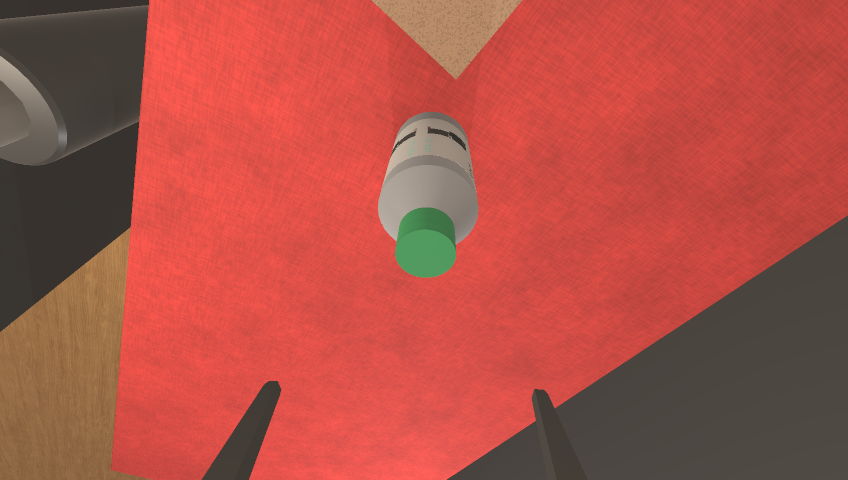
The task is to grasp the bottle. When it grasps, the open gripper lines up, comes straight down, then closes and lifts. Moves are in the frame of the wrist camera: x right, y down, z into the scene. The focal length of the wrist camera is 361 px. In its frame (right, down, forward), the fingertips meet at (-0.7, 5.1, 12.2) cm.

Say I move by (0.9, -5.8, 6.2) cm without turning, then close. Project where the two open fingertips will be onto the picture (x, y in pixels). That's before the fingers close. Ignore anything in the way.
(345, 224) and (514, 226)

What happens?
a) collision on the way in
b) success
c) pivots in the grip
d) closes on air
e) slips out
b

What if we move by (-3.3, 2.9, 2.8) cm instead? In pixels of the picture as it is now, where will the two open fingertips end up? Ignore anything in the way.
(227, 428) and (431, 435)

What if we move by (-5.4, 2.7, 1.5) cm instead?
(154, 440) and (377, 448)
